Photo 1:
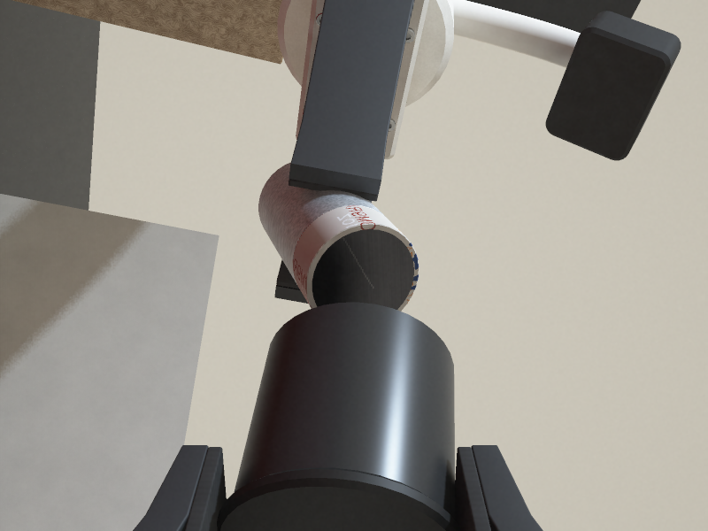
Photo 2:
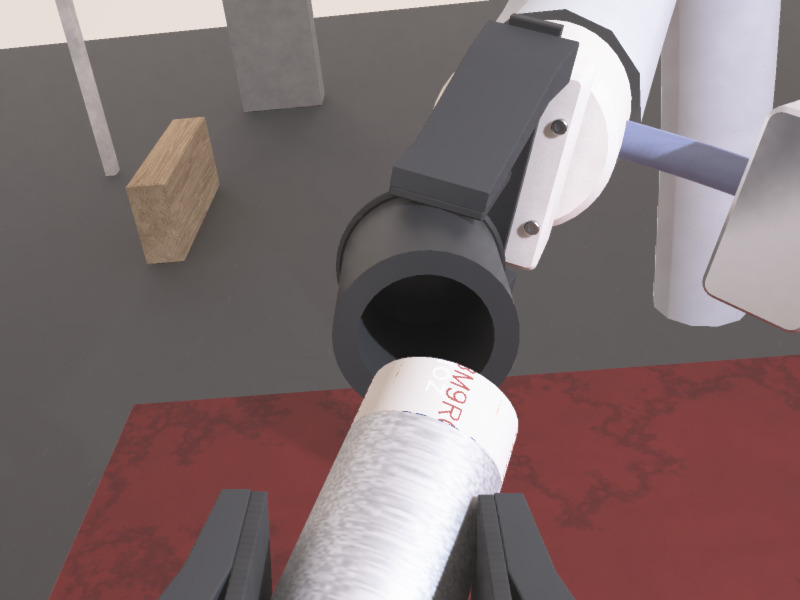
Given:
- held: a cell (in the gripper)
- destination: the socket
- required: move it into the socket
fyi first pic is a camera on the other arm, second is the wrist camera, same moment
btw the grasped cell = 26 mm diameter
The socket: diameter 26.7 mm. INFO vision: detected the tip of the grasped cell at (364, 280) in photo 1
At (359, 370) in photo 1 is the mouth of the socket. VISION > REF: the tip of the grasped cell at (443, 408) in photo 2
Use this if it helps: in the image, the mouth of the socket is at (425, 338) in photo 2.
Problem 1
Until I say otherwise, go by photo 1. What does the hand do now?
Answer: Swing the cell's tail end 22 deg right and 18 deg toward the camera, pivoting on its leading end. Shift the cell 1 mm right and 2 mm away from the camera. Then slide it straight in.
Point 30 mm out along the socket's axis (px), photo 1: (371, 269)
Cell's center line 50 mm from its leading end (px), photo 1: (304, 204)
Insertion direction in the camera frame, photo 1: [-0.10, 0.65, -0.76]
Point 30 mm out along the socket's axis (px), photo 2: (432, 420)
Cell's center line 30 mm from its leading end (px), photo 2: (384, 563)
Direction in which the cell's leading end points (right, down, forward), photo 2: [0.32, -0.67, 0.67]
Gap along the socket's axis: 24 mm
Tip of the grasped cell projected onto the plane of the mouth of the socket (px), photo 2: (437, 345)
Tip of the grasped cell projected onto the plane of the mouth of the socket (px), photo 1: (353, 361)

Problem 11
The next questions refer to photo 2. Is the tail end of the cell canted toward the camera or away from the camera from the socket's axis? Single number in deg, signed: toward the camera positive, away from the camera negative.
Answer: -20
